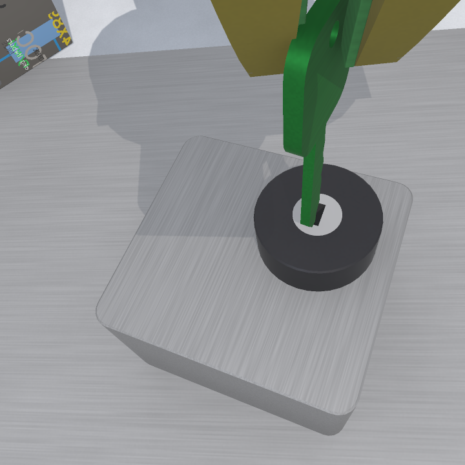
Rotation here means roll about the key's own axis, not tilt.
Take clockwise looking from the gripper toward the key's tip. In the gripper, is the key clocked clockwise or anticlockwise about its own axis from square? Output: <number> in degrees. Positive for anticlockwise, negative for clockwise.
-30
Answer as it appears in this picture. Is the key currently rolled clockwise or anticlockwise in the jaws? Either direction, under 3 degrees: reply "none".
clockwise
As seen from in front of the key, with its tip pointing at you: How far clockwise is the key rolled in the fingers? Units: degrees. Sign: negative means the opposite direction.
-30
